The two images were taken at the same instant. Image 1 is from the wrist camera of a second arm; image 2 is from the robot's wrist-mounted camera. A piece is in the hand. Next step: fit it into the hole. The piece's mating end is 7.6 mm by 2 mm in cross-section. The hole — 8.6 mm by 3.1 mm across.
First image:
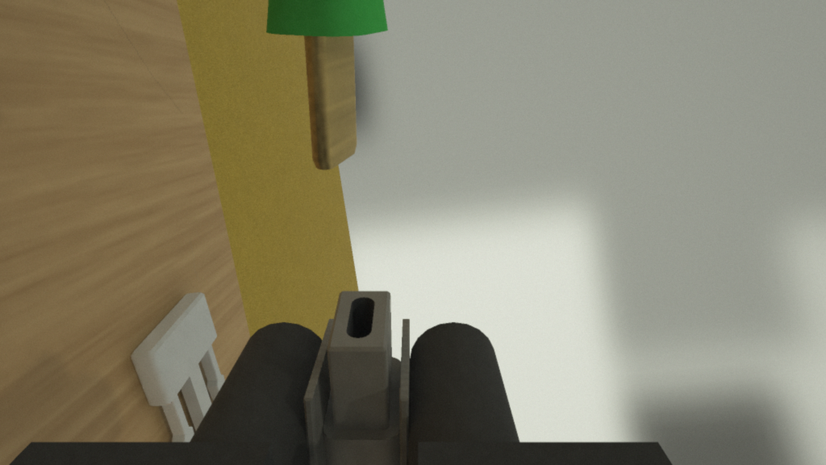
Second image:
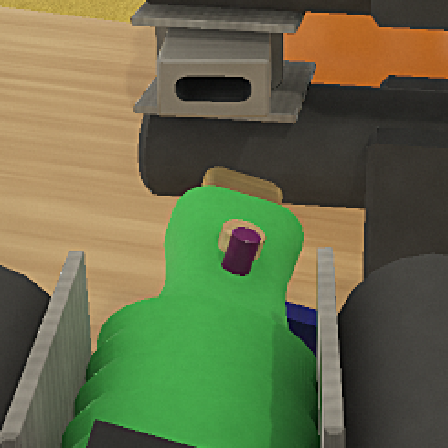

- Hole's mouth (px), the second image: [213, 89]

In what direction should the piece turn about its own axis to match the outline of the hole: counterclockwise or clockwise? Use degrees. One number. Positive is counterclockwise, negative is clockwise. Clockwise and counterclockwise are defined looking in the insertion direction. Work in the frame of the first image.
17

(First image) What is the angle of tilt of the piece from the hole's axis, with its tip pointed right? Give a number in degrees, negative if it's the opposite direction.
-1
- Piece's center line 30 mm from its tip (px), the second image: [212, 358]
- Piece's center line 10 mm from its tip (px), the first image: [331, 54]
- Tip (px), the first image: [336, 159]

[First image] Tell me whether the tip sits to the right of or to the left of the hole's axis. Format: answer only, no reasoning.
Left

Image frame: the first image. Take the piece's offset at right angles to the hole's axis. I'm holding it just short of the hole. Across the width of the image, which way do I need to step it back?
To the right.
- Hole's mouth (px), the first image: [361, 316]
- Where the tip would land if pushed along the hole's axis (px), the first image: [348, 338]

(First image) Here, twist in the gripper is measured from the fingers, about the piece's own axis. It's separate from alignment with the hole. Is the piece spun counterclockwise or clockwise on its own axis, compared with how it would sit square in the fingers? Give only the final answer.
Clockwise
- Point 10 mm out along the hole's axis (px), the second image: [206, 122]
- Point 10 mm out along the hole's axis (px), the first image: [357, 246]
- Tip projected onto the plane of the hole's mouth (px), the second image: [252, 98]

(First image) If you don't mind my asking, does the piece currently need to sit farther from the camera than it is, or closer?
farther

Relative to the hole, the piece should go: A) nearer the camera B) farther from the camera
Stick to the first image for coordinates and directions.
B
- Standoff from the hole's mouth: 22.2 mm
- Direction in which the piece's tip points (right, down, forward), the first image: [-0.02, 0.91, 0.42]
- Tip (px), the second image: [244, 182]

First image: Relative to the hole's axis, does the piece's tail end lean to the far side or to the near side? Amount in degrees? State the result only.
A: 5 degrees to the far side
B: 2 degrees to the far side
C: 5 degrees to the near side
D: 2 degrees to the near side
B

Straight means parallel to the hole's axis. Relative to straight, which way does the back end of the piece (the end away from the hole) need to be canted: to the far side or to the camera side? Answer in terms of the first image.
Camera side
